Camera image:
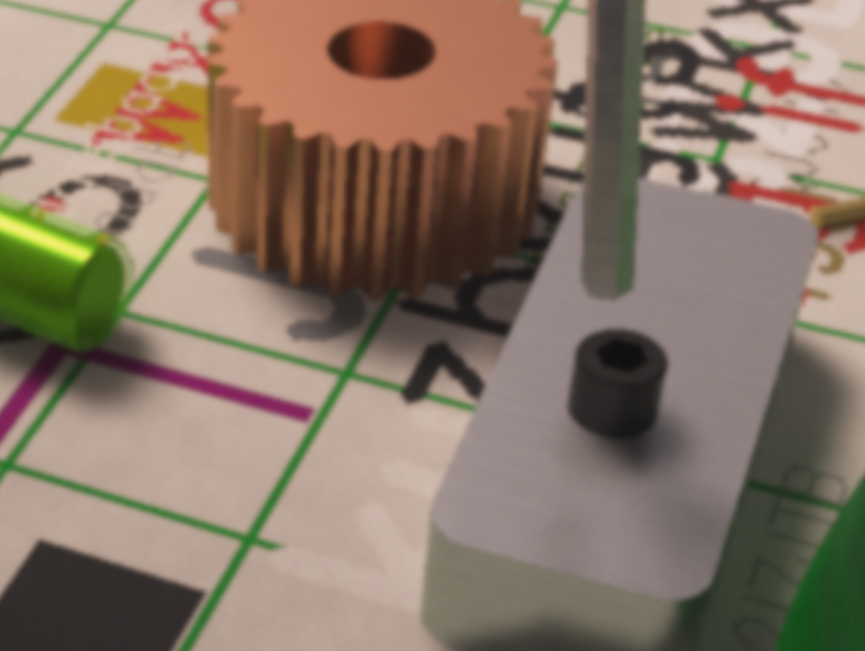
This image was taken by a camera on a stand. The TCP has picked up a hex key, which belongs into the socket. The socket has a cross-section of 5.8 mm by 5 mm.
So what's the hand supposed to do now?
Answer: Tilt the hex key's tail end 7° right and 3° toward the camera, pivoting on its tip. Move the hex key 0.27 cm right and 0.16 cm away from the camera. Then slide it straight in.
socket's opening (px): (622, 355)
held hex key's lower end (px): (607, 288)
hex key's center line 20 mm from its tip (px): (613, 113)
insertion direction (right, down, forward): [0.03, 0.71, 0.70]
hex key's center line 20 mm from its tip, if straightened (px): (636, 121)
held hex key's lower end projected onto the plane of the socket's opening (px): (594, 361)
